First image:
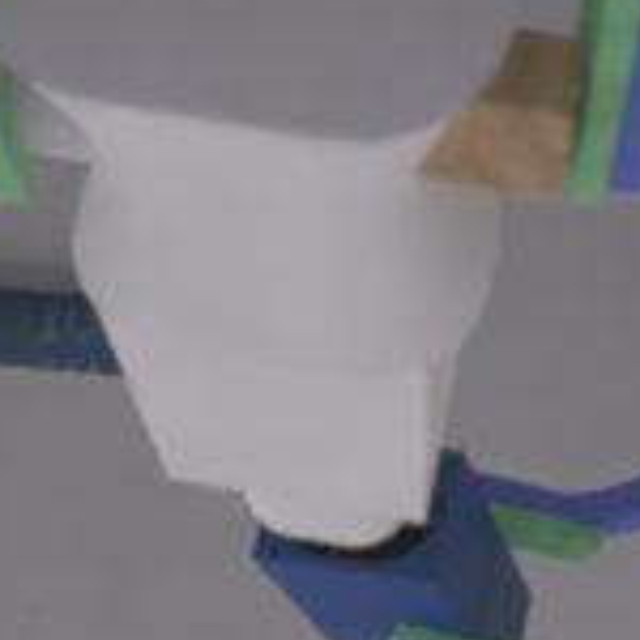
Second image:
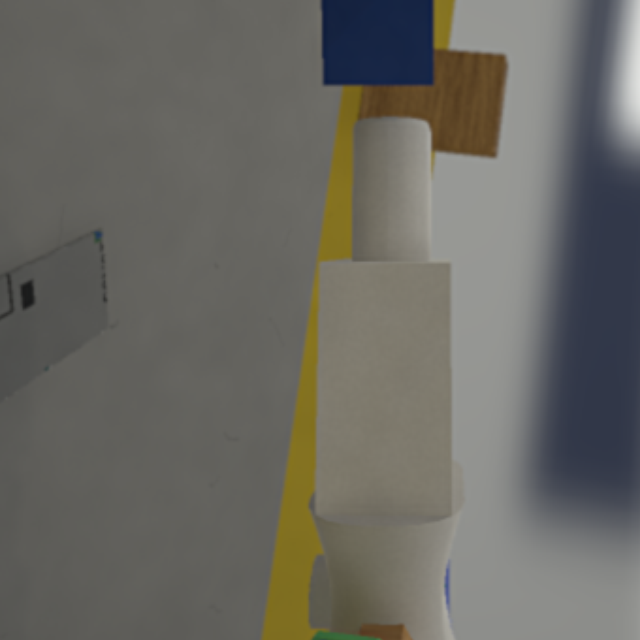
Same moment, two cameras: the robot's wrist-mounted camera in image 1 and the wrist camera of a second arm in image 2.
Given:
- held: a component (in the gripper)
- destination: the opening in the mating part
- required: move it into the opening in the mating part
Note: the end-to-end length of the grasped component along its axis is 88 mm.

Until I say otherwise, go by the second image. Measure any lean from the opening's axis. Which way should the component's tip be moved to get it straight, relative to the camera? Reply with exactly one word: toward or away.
toward
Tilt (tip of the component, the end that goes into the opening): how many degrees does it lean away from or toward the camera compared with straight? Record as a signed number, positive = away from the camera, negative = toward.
13°
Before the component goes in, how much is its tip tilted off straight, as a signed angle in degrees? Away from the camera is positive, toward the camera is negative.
+13°
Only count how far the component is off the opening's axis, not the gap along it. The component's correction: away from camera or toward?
Toward the camera.
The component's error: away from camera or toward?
Away from the camera.
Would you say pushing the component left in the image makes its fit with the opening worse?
No
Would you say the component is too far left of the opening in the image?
No
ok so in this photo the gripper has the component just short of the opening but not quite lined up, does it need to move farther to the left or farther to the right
farther to the left
